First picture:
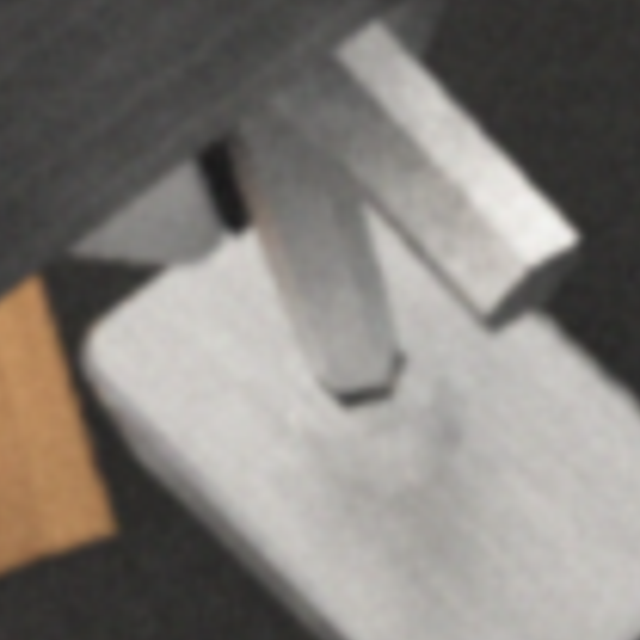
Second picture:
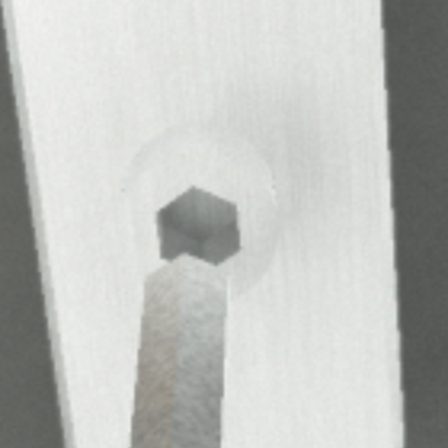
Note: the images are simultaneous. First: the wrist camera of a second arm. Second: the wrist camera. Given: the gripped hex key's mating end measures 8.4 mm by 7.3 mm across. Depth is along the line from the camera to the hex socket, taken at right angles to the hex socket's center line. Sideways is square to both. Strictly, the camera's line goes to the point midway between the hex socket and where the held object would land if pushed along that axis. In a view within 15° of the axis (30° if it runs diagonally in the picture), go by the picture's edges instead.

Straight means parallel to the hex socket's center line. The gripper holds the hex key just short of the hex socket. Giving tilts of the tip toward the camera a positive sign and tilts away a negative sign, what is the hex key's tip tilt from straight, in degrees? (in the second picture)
+15°
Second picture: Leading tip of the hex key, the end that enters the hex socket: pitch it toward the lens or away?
Away
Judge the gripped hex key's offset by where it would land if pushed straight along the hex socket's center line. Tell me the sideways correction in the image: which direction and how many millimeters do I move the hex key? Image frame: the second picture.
Right, 0.7 mm
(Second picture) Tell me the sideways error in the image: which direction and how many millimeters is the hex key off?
Left, 0.7 mm
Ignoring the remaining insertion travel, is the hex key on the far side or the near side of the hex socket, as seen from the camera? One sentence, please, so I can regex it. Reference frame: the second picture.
It is on the far side.
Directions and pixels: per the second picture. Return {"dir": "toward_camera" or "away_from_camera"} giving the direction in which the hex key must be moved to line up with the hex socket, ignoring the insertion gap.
{"dir": "toward_camera"}
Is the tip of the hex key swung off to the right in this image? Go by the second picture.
Yes.
